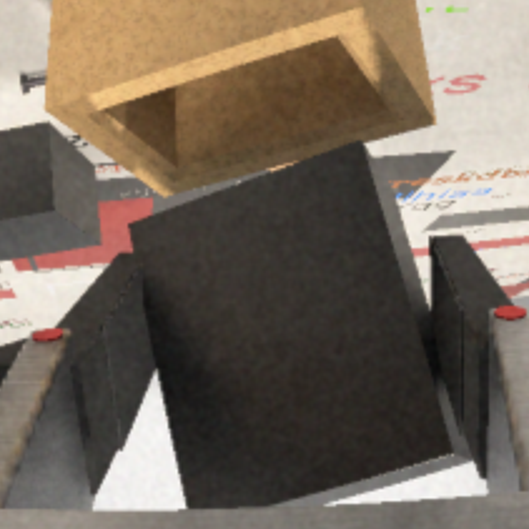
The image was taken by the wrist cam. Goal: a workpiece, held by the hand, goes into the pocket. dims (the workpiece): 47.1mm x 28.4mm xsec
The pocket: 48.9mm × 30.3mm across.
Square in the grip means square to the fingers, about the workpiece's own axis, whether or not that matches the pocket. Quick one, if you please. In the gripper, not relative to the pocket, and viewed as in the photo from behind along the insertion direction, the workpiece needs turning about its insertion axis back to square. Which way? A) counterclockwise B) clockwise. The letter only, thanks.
B

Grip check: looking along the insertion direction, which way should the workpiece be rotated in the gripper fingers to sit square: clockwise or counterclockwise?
Clockwise

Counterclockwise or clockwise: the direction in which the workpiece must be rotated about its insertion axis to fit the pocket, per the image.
counterclockwise

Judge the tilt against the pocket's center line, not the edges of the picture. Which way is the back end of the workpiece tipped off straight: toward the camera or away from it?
The back end is tipped away from the camera.

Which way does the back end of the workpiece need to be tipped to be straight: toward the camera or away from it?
The back end needs to be tipped toward the camera.

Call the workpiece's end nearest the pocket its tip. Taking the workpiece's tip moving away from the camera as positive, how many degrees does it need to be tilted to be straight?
2°

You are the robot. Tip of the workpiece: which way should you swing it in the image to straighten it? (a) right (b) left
a

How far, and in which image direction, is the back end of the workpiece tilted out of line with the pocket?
9° to the right

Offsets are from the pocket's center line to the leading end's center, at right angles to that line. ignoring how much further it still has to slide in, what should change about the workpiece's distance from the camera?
make it closer

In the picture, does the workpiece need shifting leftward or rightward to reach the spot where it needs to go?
It needs shifting leftward.
